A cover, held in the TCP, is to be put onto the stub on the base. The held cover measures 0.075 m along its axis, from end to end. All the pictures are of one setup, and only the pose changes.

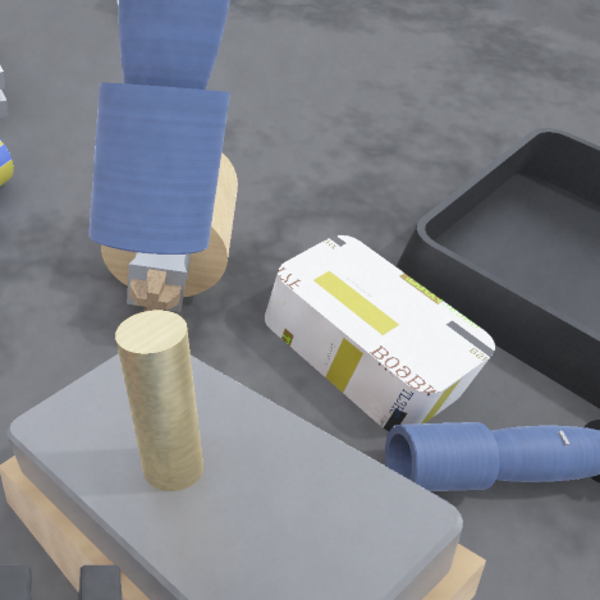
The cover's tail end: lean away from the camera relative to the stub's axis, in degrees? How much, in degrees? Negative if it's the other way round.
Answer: +17
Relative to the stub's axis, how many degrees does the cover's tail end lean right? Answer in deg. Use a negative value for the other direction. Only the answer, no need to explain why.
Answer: +15
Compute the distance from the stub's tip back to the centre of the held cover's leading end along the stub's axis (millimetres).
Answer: 18.1

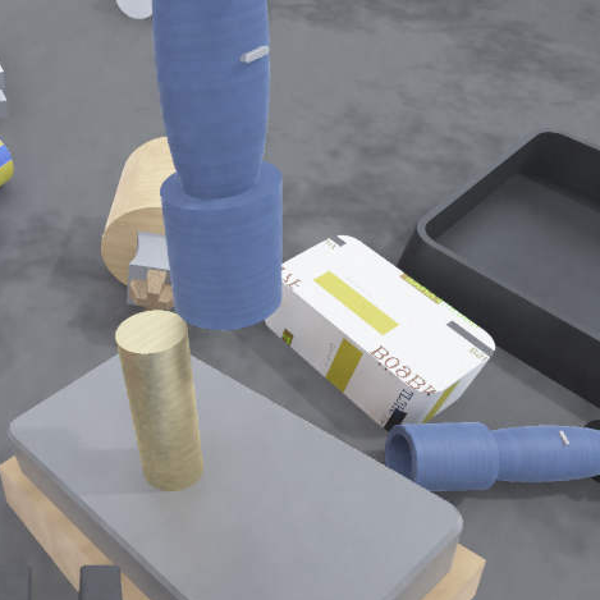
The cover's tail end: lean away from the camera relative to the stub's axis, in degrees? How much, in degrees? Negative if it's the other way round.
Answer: 0
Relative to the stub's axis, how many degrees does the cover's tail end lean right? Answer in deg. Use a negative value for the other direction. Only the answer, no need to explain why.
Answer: 0
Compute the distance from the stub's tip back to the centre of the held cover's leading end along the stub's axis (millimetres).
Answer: 1.9

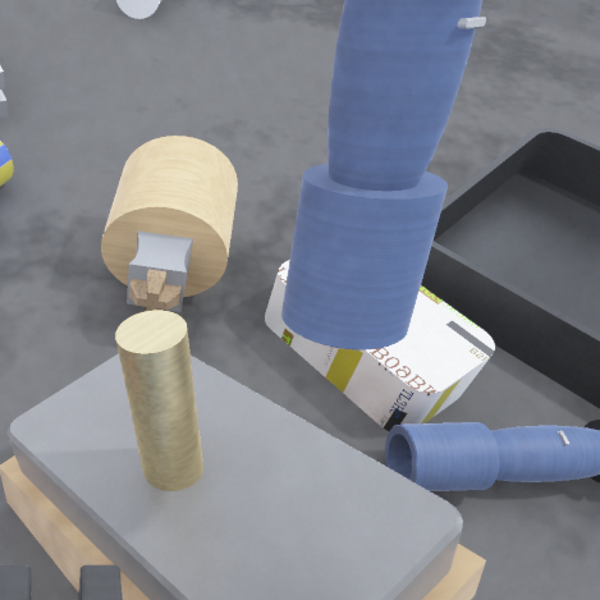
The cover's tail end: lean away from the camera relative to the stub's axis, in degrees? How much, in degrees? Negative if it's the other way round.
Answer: +9
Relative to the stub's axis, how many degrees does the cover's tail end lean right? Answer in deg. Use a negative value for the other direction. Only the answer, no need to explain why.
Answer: +9
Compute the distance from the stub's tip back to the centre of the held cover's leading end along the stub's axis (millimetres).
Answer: 4.0

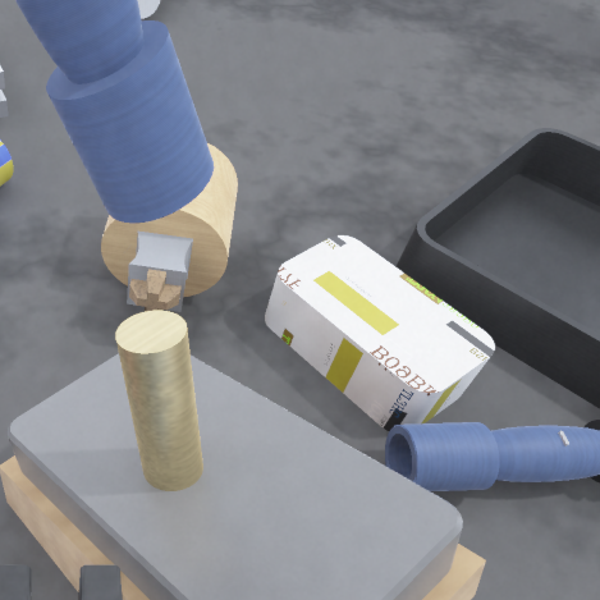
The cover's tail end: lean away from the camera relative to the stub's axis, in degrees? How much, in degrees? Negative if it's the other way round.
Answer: -8
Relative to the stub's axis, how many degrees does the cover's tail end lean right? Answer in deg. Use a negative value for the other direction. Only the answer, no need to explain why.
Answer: -14
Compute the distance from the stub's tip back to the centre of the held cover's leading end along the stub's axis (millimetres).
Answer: 22.2

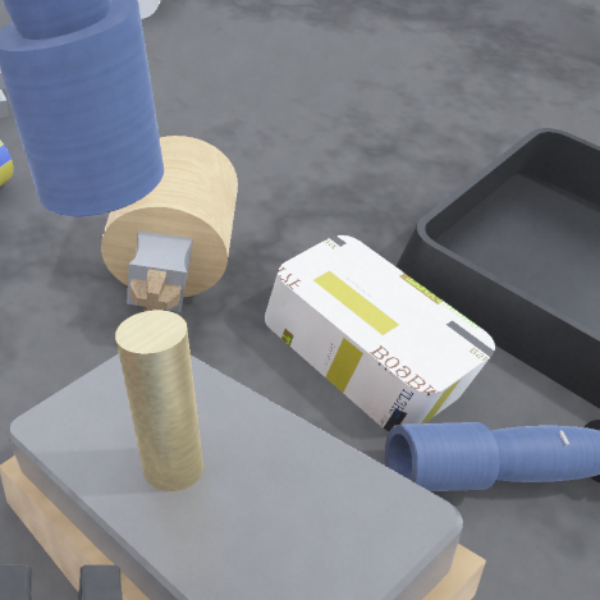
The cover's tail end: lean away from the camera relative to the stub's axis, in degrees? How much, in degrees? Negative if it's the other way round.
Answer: -3
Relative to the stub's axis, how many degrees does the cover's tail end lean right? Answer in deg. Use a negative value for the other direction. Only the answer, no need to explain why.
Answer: -2
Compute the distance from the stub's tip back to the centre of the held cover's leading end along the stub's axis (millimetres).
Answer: 28.6

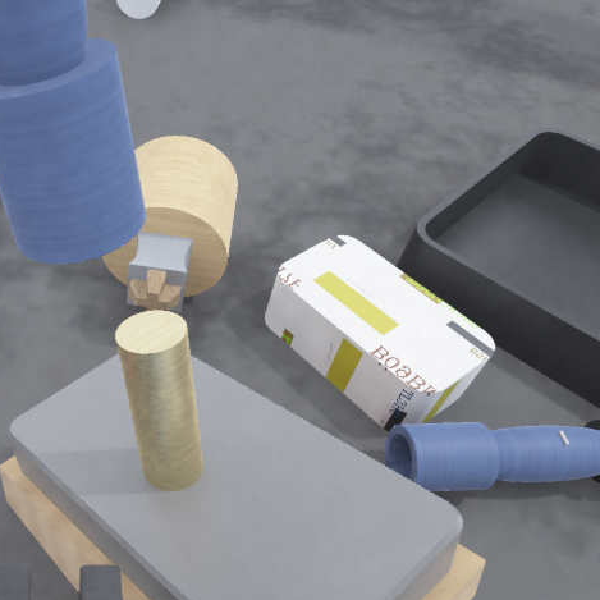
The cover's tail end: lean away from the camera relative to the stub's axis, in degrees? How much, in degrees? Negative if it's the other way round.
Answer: -2
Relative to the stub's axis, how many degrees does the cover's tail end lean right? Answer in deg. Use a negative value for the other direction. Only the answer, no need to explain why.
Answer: -2
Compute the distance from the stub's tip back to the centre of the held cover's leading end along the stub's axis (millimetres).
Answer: 25.8

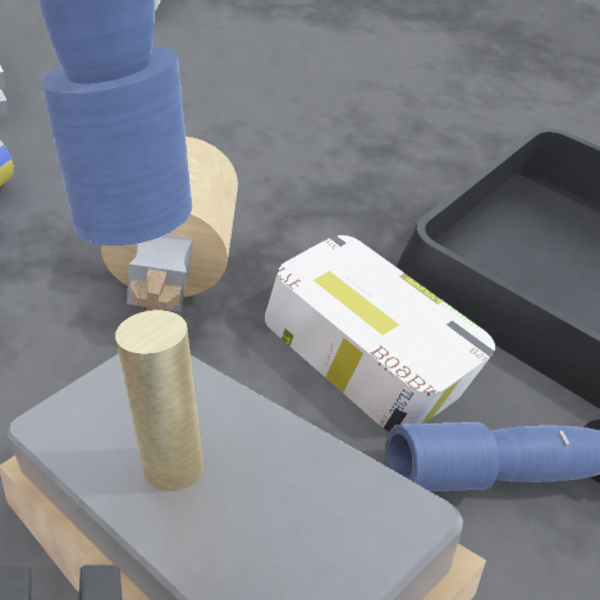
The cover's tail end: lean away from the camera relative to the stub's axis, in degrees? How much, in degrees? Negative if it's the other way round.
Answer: 0
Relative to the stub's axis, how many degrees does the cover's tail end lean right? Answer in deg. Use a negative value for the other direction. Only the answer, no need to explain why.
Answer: 0
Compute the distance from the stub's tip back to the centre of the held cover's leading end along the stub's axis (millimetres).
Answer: 21.3

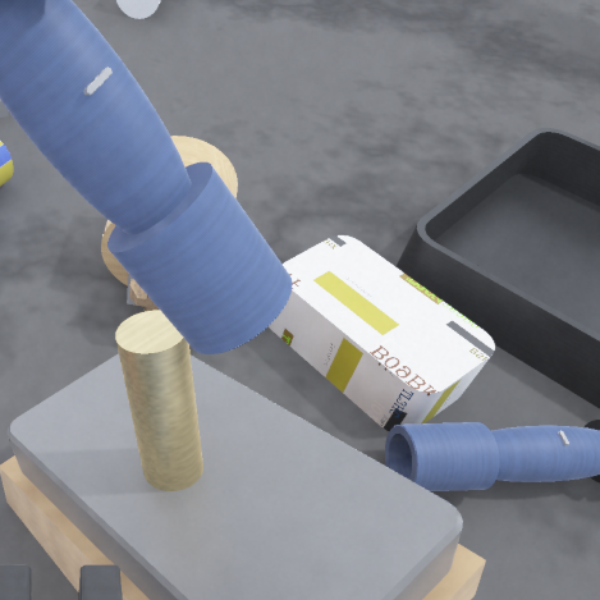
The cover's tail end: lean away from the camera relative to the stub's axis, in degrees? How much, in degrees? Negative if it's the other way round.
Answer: +4
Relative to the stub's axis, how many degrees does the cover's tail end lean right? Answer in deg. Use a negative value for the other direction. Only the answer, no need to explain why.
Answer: -29
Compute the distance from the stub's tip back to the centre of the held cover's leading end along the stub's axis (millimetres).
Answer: 6.7
